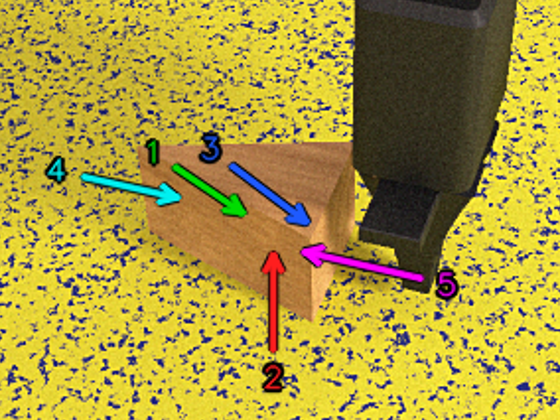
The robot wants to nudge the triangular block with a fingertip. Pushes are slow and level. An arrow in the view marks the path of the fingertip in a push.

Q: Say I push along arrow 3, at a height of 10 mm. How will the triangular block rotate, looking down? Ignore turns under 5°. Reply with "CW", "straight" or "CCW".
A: CW
